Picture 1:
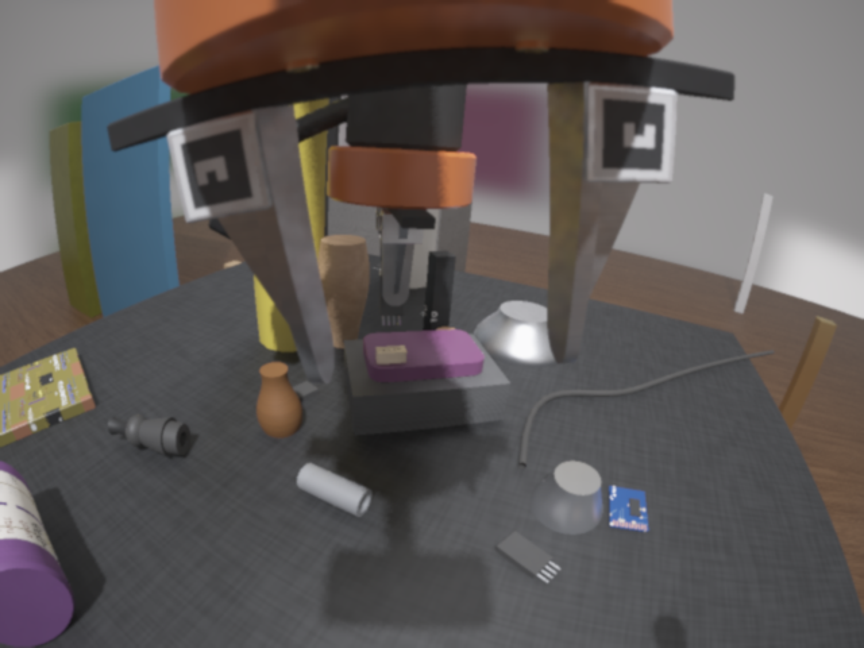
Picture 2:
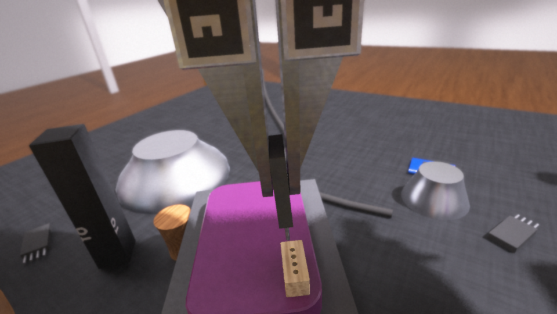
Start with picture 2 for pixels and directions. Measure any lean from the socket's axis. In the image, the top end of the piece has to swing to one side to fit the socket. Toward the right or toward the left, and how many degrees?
Toward the right, 2°
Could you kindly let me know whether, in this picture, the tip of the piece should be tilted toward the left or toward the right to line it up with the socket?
The tip should be tilted toward the left.
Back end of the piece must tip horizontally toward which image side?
Right
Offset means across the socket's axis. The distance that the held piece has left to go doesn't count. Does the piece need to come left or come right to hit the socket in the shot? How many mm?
Right, 1.8 mm
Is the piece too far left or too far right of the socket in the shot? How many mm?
Left, 1.8 mm
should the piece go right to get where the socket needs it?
yes
